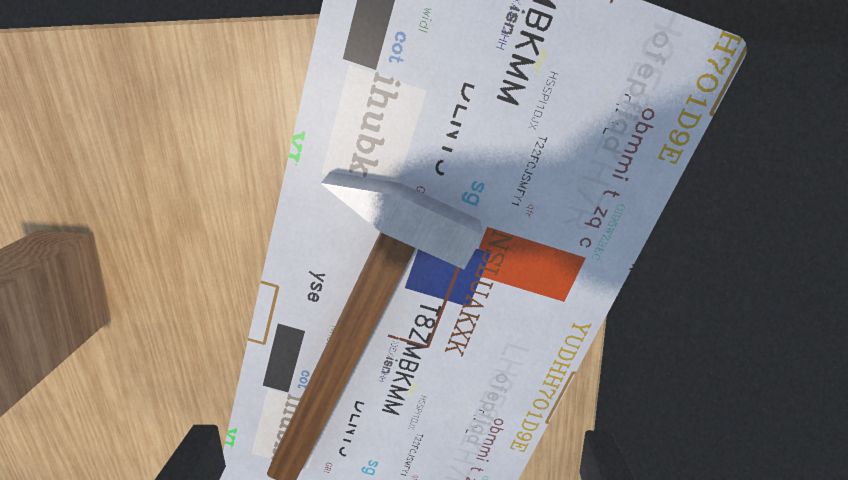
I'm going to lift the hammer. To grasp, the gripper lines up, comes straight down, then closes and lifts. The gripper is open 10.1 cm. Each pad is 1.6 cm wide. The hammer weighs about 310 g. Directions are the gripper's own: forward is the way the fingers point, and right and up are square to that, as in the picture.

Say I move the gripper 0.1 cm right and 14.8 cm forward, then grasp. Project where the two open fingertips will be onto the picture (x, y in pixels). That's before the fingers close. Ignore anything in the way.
(329, 242) and (513, 243)

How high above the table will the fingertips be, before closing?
1.3 cm

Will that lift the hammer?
Yes
